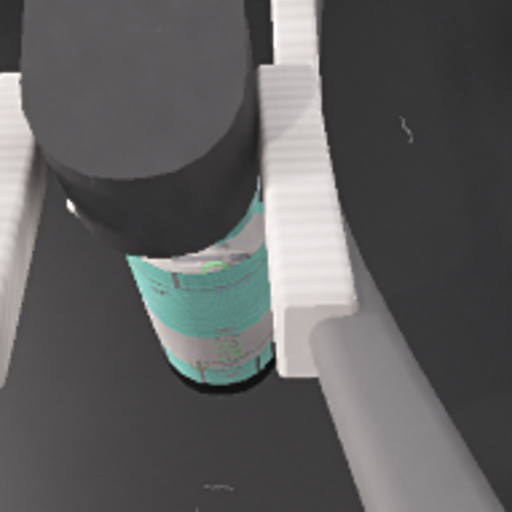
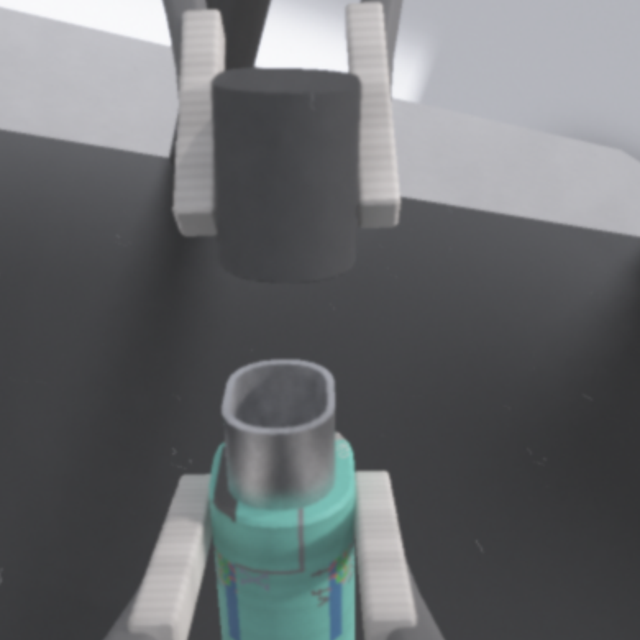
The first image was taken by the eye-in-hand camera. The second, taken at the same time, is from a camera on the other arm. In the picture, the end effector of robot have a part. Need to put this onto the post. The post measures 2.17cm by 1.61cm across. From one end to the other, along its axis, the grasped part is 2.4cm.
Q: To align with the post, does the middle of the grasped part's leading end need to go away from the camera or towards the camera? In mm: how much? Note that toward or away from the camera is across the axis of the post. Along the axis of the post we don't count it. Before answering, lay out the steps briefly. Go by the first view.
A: The first view: leading end at x=164, y=134, post at x=189, y=125
The second view: leading end at x=287, y=252, post at x=279, y=393
Let g be the gap along the axis, d the offset away from the first view's camera, and s the offset to the right in the first view
s ≈ -2.9 mm
In the first view it looks -0.4 mm out along the axis: 0.35 g + 0.94 d + 0.02 s = -0.4
In the second view it looks 20.6 mm out along the axis: 0.87 g - 0.49 d - 0.06 s = 20.6
Solving: g = 19.2 mm, d = -7.5 mm
=> away, 7.5 mm
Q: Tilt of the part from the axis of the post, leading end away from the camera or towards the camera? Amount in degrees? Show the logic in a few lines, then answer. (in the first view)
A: Leading end at x=164, y=134
20 mm back along its center line: x=139, y=56
If it were straight, that would be at x=146, y=57
The difference has a component of 2.5 px away from the camera
At about 10.38 px/mm, that's 2.5 / 10.38 = 0.2 mm
Its rear end leans asin(0.2 / 20) = 1° that way, so its leading end points towards the camera
=> towards, 1°
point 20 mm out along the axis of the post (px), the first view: x=177, y=58
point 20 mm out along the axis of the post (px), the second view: x=274, y=265
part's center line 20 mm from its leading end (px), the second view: x=287, y=112
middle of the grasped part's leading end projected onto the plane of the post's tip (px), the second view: x=291, y=368
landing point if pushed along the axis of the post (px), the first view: x=177, y=192
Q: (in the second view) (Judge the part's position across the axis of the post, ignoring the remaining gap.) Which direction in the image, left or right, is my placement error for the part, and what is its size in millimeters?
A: Right, 1.9 mm
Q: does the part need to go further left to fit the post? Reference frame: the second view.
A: yes
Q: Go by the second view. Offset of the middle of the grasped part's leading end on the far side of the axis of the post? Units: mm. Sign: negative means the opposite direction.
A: 7.8
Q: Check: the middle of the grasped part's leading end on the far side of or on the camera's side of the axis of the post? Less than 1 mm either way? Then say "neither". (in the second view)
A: far side
